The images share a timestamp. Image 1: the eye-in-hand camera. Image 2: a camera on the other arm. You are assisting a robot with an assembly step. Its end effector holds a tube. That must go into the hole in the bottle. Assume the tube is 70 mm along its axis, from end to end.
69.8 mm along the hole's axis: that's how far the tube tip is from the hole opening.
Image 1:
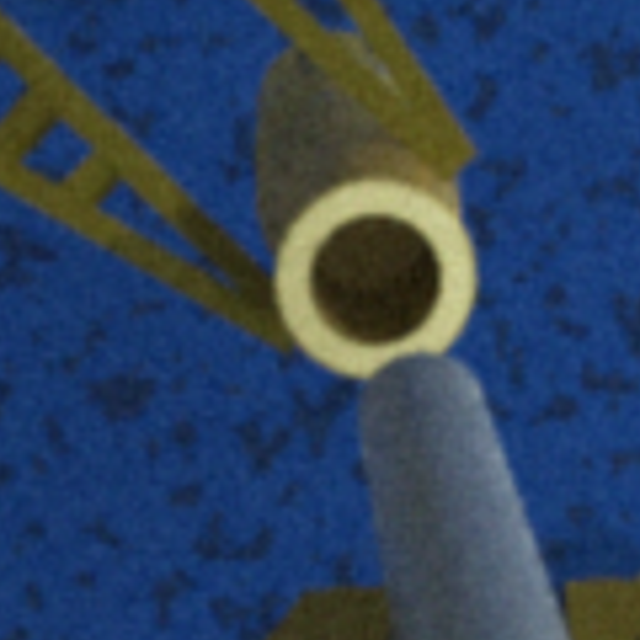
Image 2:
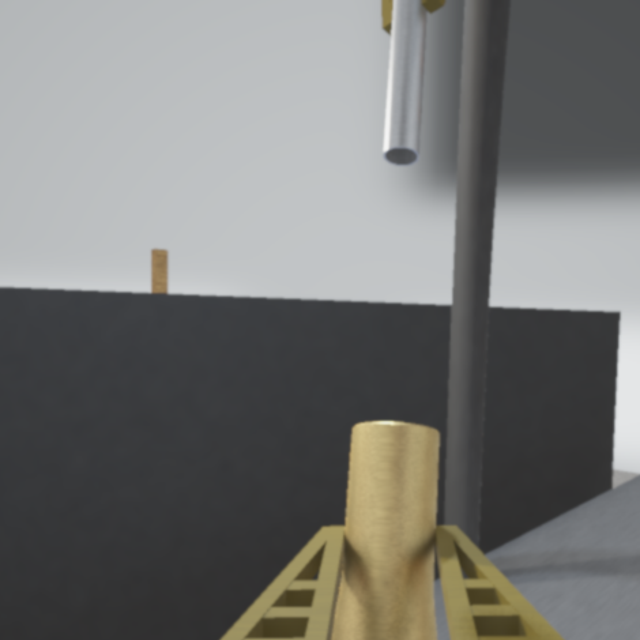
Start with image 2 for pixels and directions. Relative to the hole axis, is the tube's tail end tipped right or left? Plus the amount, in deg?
0 degrees
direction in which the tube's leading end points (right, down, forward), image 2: [-0.06, 0.96, -0.25]
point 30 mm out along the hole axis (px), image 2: [403, 307]
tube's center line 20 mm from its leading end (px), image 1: [438, 483]
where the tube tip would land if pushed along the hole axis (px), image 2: [384, 427]
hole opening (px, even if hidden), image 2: [396, 430]
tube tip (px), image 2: [401, 156]
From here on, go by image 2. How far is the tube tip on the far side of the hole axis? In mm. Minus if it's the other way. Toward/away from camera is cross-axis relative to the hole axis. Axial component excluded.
-2.1
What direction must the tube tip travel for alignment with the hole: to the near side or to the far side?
far side
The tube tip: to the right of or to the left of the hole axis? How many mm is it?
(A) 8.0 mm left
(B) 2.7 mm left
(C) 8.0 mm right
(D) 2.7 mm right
B
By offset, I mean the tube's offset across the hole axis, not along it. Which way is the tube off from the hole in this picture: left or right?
left
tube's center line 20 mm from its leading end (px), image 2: [405, 88]
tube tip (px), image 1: [420, 412]
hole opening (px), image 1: [375, 280]
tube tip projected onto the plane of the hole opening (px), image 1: [378, 245]
